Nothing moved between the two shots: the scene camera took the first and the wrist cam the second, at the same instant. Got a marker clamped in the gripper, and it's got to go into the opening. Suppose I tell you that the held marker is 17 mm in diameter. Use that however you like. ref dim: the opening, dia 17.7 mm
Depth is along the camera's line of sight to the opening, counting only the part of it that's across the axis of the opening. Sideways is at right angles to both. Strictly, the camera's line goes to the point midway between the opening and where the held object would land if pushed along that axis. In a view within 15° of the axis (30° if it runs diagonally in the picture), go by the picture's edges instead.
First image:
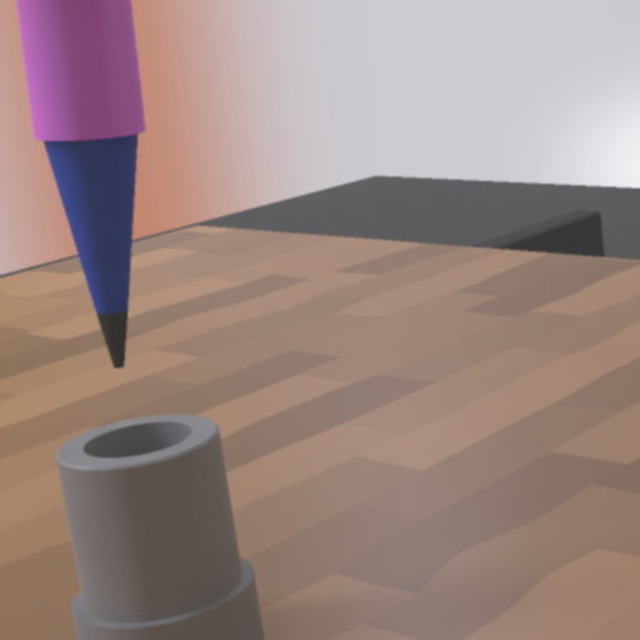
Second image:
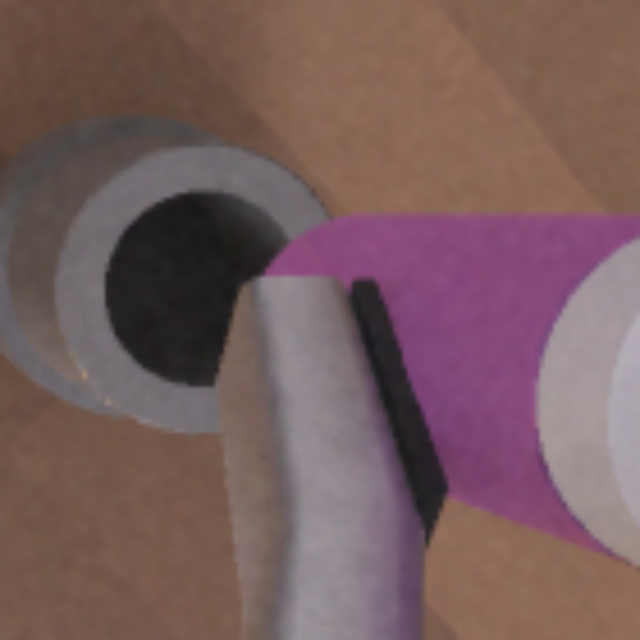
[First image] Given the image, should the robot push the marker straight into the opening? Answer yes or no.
No. Tilt the marker's rear end 2.8° to the left, pivoting on its leading end. Shift the marker 1.0 mm to the right. Then guide it straight in.
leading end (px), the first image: (119, 367)
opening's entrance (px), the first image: (138, 439)
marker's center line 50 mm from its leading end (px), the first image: (82, 64)
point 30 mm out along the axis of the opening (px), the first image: (108, 267)
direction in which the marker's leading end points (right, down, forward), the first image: [0.04, 0.97, 0.22]
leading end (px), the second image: (238, 312)
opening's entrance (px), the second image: (202, 288)
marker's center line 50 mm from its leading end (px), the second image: (418, 345)
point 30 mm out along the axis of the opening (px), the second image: (295, 319)
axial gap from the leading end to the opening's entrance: 12.9 mm
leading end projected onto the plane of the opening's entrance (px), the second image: (201, 300)
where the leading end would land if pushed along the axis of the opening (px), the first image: (131, 440)
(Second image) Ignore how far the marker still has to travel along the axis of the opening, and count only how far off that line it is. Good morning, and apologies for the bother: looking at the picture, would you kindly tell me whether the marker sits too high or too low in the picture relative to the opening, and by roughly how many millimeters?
Too low, by 1.0 mm
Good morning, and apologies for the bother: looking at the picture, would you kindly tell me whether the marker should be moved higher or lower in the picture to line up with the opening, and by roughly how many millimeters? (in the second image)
Higher, by 1.0 mm
